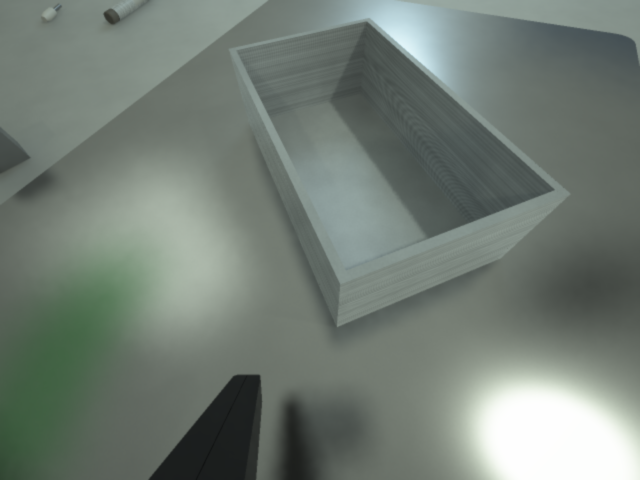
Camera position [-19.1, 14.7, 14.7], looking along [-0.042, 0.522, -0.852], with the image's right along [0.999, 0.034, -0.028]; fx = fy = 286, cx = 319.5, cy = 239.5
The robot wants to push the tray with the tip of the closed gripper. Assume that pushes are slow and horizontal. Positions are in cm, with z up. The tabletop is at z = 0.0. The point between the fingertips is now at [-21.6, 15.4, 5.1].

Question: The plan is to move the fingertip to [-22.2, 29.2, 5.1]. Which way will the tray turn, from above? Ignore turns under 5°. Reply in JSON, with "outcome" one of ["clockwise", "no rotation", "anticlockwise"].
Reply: {"outcome": "clockwise"}

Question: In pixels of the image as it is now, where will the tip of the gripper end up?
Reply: [278, 105]

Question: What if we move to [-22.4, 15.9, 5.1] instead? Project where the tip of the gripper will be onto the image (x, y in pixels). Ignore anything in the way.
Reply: [224, 364]

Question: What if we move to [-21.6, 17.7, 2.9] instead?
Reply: [271, 327]
